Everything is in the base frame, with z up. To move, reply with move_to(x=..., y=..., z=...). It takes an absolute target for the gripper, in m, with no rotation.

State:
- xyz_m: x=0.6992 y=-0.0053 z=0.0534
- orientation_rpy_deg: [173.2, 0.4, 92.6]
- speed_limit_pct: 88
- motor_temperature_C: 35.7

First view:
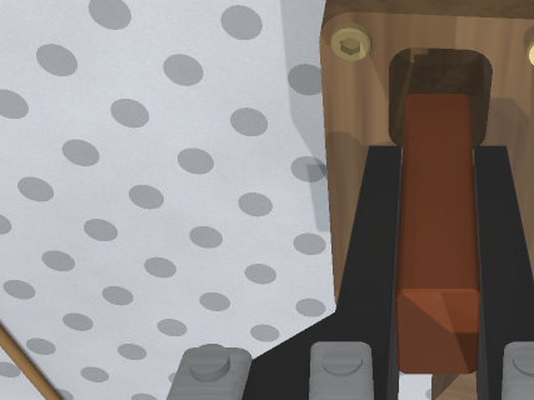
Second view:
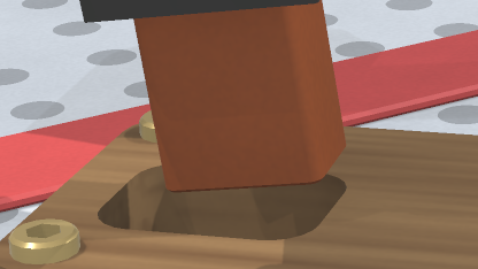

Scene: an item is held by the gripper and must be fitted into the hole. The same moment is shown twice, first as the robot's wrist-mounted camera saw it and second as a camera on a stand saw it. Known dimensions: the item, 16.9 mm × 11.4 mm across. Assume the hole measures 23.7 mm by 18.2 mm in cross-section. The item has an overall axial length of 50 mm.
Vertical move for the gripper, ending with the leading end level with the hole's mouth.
move_to(x=0.6992, y=-0.0053, z=0.0497)
